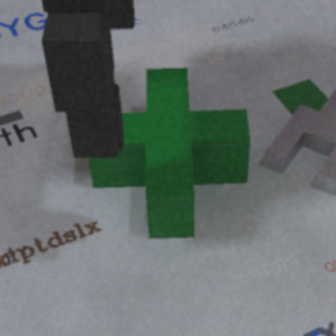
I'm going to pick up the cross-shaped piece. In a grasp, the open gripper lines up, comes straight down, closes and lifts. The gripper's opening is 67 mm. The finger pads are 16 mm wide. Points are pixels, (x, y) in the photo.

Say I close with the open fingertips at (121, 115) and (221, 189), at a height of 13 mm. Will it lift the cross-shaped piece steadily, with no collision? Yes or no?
Yes
